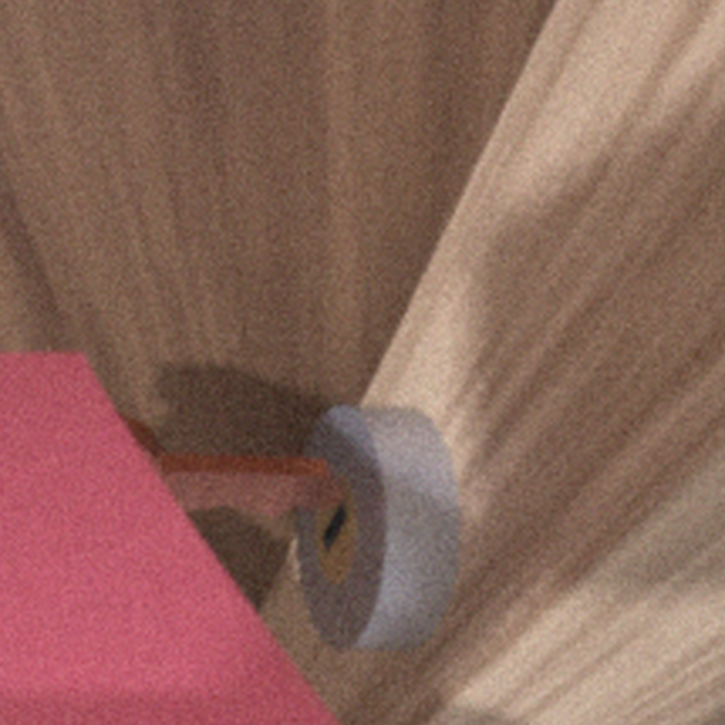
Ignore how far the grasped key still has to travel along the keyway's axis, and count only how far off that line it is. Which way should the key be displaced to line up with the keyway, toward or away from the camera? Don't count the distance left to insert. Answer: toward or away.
away

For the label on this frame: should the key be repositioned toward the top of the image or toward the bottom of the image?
Bottom

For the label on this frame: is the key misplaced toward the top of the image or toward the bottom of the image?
Top
